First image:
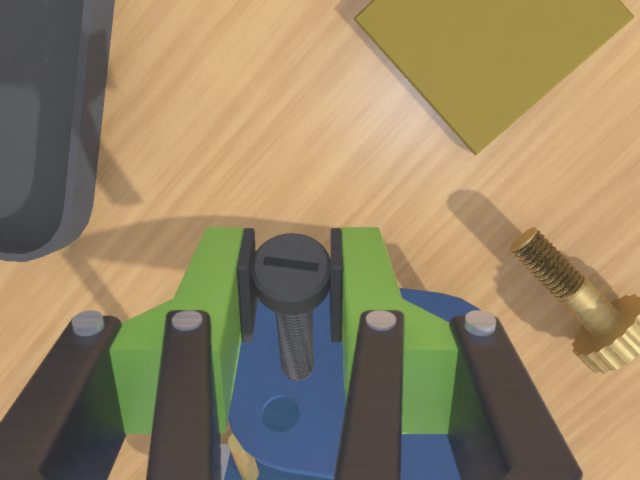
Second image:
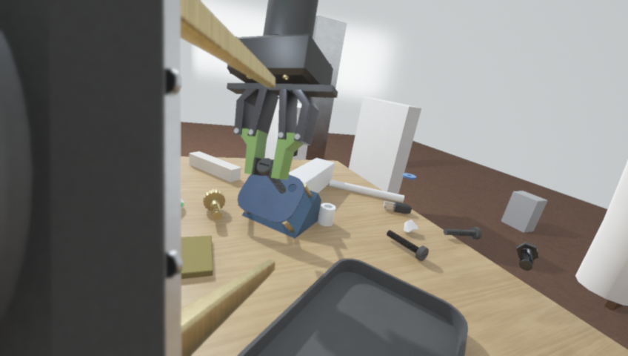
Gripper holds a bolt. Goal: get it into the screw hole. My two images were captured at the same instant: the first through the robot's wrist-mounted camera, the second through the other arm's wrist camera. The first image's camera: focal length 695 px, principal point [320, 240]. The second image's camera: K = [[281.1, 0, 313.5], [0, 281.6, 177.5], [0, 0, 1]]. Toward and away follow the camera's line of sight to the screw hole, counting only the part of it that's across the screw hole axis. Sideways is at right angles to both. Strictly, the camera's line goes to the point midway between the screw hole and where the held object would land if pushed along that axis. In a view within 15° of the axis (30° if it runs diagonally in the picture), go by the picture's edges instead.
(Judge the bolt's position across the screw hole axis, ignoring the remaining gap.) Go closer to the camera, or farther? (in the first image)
Closer.

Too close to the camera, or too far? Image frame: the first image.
Too far.

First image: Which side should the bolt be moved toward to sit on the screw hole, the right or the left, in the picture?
left
